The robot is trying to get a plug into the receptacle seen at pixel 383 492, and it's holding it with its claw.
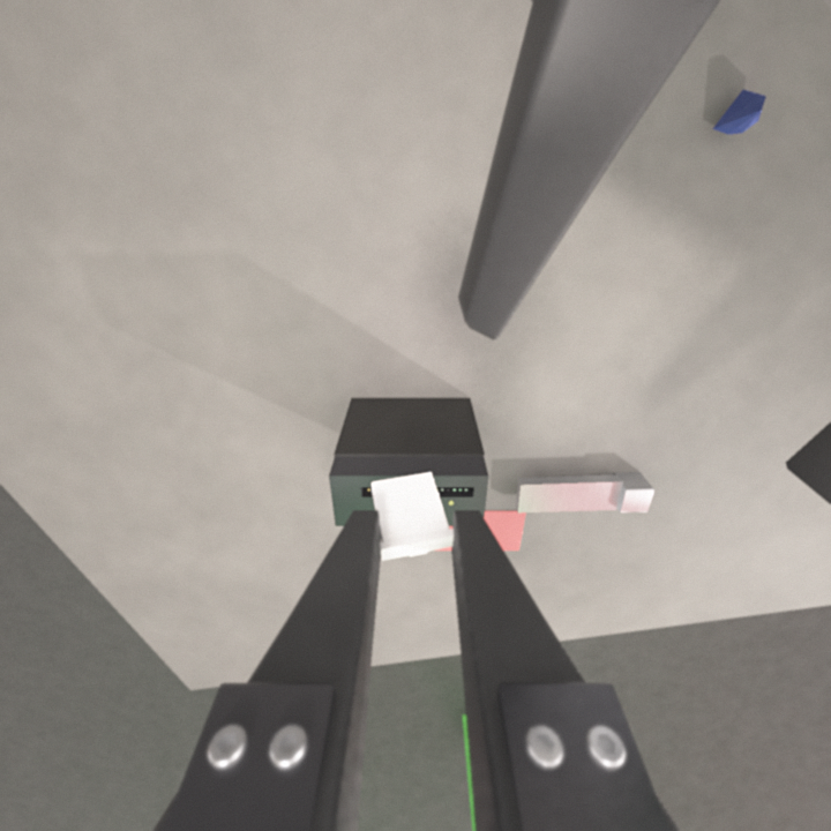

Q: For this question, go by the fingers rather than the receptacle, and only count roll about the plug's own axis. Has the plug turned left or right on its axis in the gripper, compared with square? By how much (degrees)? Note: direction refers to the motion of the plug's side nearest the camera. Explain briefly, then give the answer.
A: Across its leading end, its midline runs from (371, 486) to (430, 477)
Square in the fingers, that would run from (372, 487) to (430, 476)
So it's rolled about 2° right
So: right, 2°
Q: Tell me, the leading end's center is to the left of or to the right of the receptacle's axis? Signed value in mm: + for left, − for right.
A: -6.0
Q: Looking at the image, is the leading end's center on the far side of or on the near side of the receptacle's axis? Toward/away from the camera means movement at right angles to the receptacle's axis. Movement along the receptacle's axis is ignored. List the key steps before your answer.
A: Leading end at (401, 481), receptacle at (383, 492)
Gap along the axis ≈ 35.1 mm
Pushed straight in, it lands at (404, 422)
Its miss has a component of 70.5 px to the near side
Scale that way ≈ 2.07 px/mm
Offset = 70.5 / 2.07 = 34.1 mm
So: near side
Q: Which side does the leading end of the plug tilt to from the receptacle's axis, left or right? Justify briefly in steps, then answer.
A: Leading end at (401, 481)
20 mm back along its center line: (416, 540)
If it were straight, that would be at (399, 530)
The difference has a component of 18.9 px right
At about 3.82 px/mm, that's 18.9 / 3.82 = 4.9 mm
Its back end leans asin(4.9 / 20) = 14° that way, so its leading end points left
So: left
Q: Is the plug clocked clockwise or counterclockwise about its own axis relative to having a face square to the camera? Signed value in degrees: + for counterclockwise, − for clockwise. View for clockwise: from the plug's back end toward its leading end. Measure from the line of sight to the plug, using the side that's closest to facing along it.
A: -9
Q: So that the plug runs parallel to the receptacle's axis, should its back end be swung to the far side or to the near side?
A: near side
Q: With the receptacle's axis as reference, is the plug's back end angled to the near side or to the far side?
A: far side
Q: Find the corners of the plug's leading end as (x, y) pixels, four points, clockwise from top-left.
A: (371, 481), (431, 471), (430, 482), (372, 491)
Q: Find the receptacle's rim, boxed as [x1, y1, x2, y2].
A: [360, 486, 406, 497]
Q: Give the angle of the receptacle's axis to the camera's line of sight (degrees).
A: 40°
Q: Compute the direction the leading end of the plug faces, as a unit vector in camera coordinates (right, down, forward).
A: [-0.22, -0.67, 0.71]
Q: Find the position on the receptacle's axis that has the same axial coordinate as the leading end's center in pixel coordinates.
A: (376, 559)
